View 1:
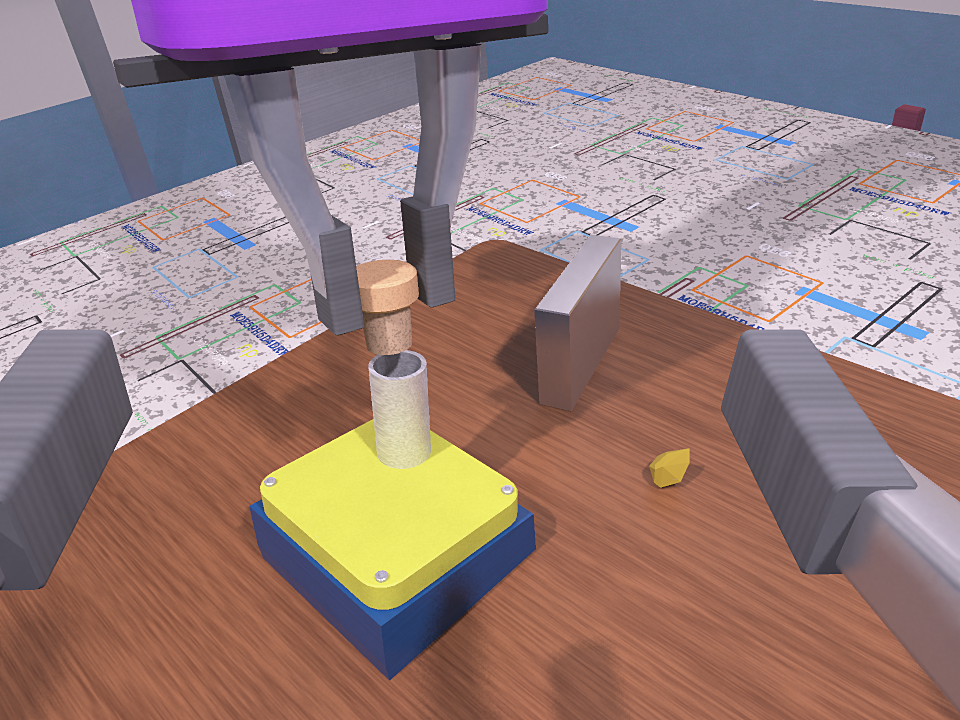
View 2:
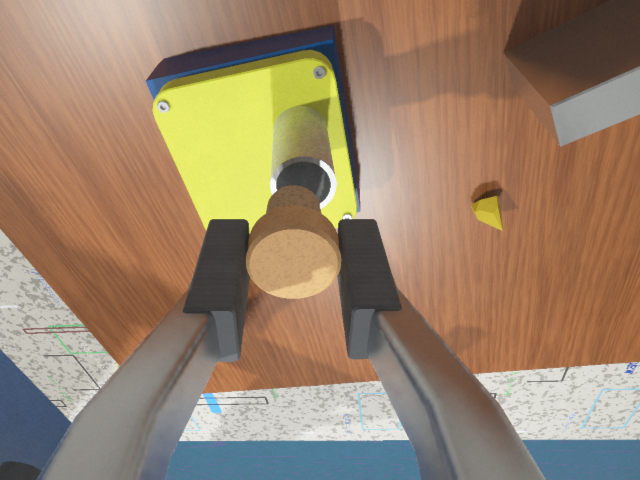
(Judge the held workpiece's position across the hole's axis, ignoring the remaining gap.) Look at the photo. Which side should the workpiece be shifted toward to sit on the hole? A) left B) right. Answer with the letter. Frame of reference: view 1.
B
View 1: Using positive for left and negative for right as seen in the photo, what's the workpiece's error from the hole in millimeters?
+2.3 mm
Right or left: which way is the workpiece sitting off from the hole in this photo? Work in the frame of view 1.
left
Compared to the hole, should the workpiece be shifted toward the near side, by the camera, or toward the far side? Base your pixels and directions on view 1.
Toward the far side, 3.0 mm.
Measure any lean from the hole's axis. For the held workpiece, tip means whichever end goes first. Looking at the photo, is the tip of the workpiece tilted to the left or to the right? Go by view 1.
To the right.
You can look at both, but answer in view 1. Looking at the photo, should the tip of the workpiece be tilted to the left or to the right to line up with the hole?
To the left.
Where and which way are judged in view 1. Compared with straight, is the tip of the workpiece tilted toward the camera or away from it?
The tip is tilted 3° toward the camera.
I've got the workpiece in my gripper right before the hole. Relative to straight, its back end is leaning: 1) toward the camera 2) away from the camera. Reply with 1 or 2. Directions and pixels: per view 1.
2
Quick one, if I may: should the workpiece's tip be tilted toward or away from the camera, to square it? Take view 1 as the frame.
Away
